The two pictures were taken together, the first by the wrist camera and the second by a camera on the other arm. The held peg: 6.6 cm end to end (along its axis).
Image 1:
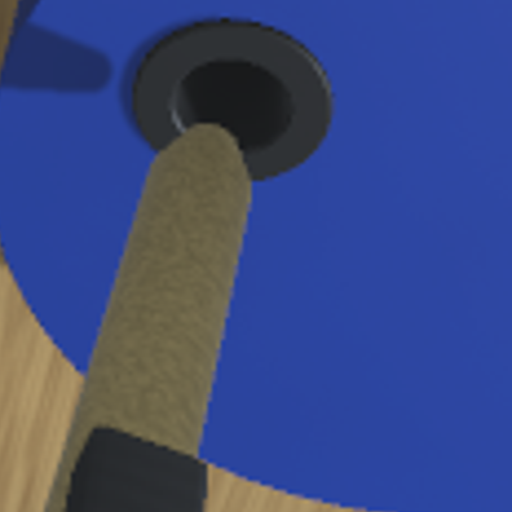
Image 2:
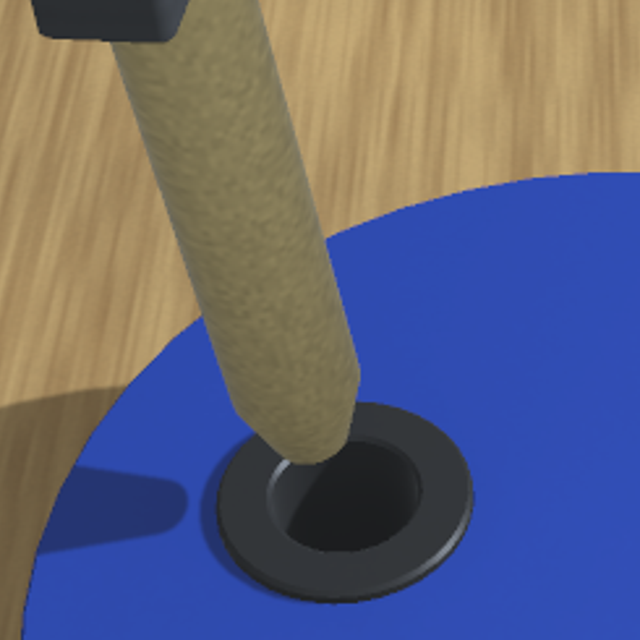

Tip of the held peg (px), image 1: x=209, y=147
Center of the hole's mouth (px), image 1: x=231, y=107
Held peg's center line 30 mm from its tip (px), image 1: x=157, y=346
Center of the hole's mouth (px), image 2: x=344, y=492
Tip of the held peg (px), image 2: x=311, y=436
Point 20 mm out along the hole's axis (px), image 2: x=325, y=330
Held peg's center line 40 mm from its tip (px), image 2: x=197, y=62
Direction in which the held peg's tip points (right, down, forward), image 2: [0.12, 0.71, 0.69]
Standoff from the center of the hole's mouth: 7.5 mm
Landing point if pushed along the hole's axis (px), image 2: x=319, y=494
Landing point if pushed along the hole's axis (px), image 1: x=211, y=104
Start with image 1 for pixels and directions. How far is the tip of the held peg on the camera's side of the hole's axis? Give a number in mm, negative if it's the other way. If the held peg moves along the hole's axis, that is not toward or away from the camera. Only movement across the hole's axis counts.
0.2
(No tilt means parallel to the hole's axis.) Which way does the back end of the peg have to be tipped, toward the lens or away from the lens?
Away from the lens
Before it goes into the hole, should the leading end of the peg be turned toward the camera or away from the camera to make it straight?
toward
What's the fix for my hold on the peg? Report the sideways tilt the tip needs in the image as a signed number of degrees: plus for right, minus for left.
-7°
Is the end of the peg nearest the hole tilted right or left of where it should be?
right
